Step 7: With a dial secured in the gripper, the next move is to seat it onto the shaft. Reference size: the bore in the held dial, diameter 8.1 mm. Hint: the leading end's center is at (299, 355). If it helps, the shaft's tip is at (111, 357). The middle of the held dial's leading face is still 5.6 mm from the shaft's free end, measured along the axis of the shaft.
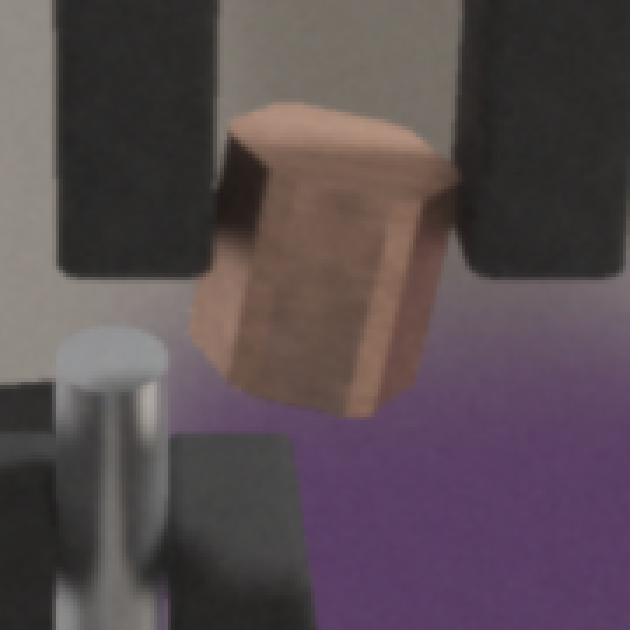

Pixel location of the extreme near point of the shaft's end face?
(108, 392)
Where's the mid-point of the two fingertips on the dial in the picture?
(333, 245)
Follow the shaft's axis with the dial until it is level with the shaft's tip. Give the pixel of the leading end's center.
(296, 430)
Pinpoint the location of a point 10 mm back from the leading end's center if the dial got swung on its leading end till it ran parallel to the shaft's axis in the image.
(305, 216)
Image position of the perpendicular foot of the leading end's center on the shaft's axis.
(111, 286)
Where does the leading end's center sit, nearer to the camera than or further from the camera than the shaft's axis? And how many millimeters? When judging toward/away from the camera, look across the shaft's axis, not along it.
7.2 mm nearer
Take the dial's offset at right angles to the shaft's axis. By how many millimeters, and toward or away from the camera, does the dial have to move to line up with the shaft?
7.2 mm away from the camera.
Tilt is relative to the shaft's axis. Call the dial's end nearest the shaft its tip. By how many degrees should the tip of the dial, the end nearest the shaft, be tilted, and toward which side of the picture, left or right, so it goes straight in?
10° to the right
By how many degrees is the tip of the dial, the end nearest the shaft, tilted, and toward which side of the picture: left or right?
10° to the left
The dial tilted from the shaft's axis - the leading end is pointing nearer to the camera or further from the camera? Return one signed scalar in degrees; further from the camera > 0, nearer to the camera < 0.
-7
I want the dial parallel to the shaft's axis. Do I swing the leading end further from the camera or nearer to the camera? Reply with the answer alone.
Further
